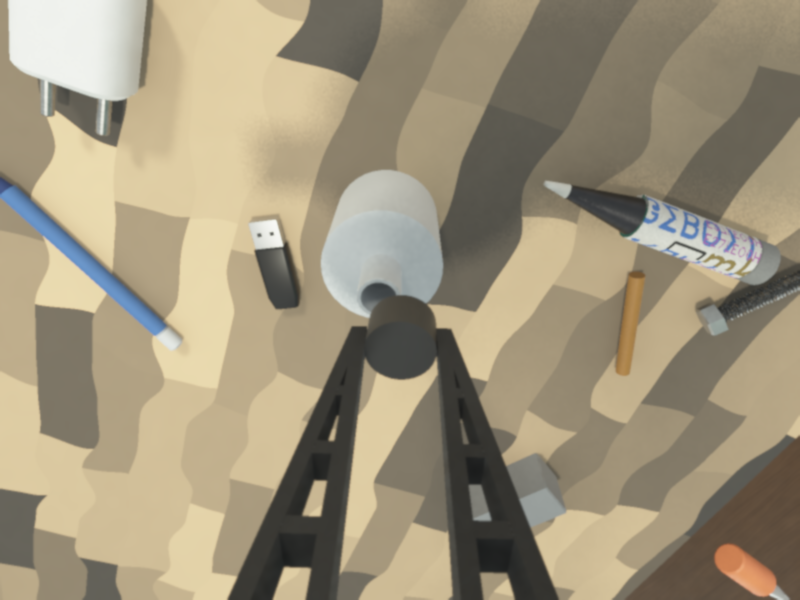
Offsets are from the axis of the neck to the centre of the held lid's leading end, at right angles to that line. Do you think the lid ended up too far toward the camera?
Yes
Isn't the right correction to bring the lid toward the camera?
No
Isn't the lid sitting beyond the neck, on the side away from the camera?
No
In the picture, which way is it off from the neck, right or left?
right
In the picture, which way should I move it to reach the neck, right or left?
left
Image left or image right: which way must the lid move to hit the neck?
Image left
